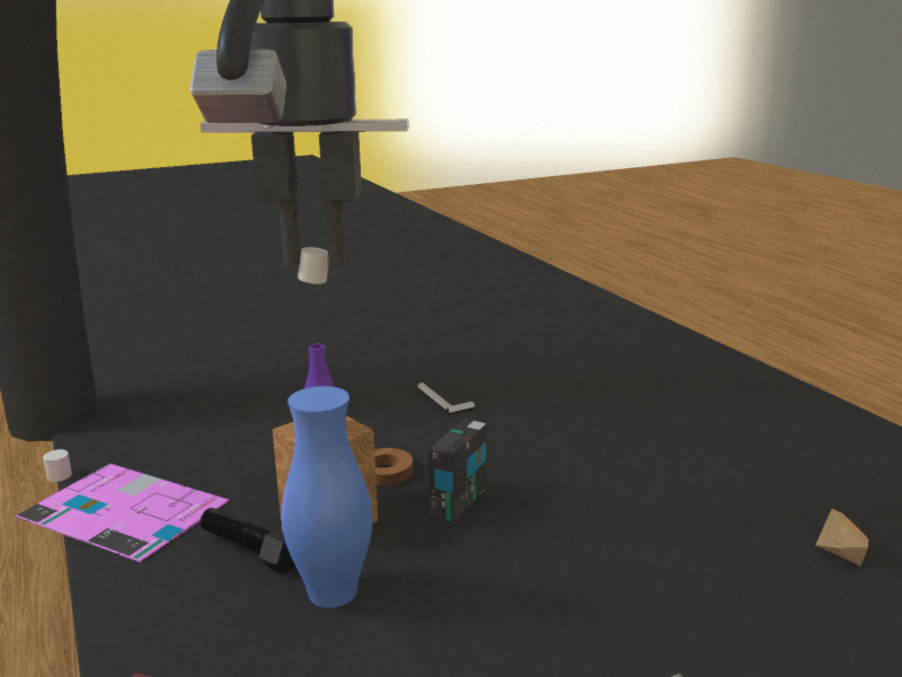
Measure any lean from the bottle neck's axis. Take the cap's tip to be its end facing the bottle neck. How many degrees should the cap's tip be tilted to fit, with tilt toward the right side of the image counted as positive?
11°
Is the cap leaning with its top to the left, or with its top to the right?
Top to the right
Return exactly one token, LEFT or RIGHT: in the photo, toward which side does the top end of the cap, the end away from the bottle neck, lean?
RIGHT
